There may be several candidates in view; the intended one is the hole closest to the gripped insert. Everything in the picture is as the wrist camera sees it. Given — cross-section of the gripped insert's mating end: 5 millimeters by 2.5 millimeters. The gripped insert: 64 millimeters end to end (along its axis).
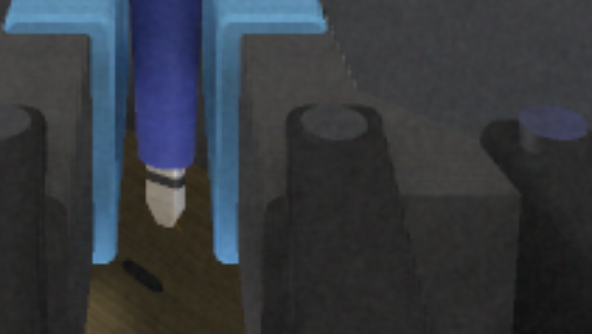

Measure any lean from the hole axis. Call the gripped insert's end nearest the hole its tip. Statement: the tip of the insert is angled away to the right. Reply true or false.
true
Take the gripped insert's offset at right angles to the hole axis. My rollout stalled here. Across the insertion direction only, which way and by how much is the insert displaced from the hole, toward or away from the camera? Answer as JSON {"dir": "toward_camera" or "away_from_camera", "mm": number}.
{"dir": "away_from_camera", "mm": 2}
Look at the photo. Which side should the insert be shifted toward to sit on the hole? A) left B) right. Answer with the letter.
B
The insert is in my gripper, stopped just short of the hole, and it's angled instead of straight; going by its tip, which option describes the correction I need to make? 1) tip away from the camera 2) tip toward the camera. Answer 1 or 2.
2
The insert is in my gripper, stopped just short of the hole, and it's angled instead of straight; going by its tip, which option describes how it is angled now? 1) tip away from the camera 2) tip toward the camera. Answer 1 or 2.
1
